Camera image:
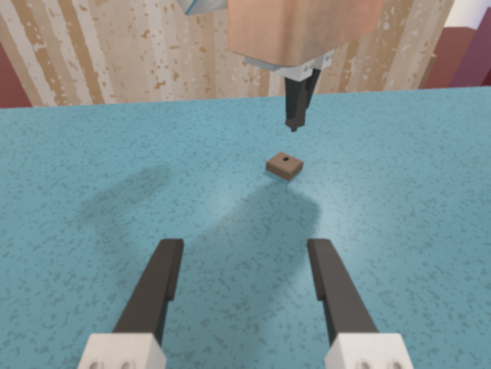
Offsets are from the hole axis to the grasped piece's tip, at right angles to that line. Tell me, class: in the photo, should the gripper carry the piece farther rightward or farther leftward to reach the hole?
It should carry it farther leftward.
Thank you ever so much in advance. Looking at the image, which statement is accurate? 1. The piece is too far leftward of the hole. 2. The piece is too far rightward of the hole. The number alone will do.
2
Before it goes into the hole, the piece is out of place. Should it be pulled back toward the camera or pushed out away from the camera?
Pulled back
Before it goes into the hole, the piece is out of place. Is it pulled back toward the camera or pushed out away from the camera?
Pushed out
